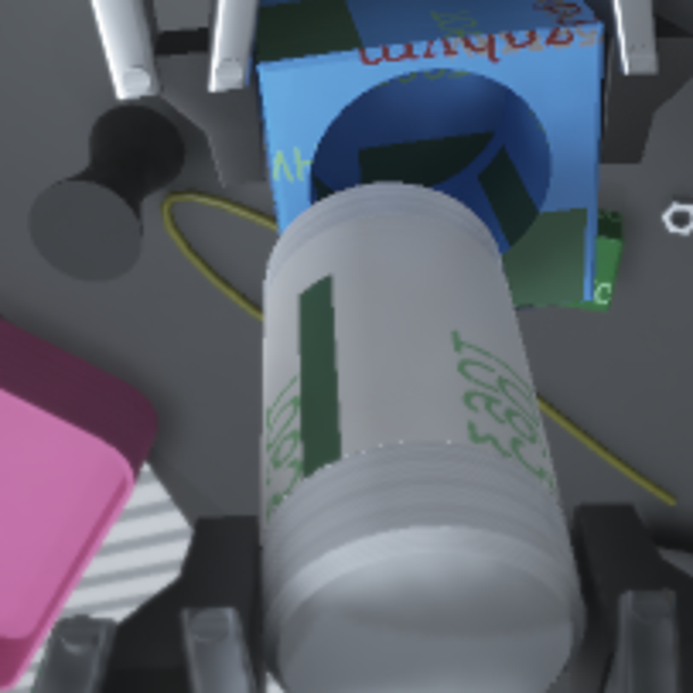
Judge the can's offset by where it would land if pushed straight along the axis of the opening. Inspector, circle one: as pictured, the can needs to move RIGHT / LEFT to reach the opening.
Right
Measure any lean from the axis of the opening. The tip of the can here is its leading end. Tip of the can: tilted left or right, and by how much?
Right by 5°
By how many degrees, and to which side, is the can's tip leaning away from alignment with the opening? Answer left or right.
5 degrees, right
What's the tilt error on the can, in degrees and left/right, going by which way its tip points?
5° right
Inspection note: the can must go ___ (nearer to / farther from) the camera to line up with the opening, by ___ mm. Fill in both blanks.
Nearer to, 10 mm
